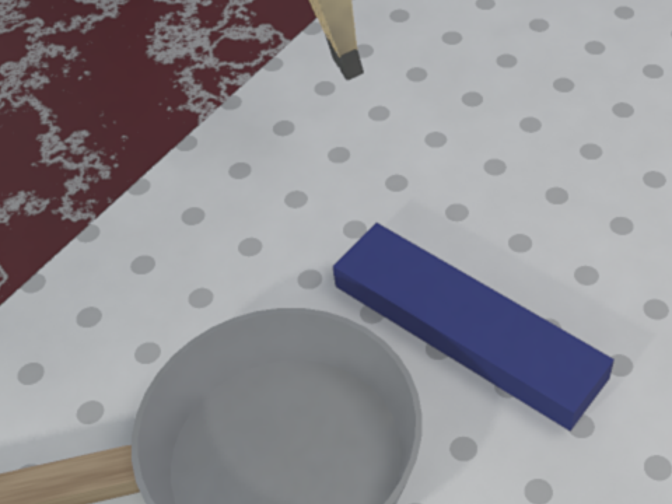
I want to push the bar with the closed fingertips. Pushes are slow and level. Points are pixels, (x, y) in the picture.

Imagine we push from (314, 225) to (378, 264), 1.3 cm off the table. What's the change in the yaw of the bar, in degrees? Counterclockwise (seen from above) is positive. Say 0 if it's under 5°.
0
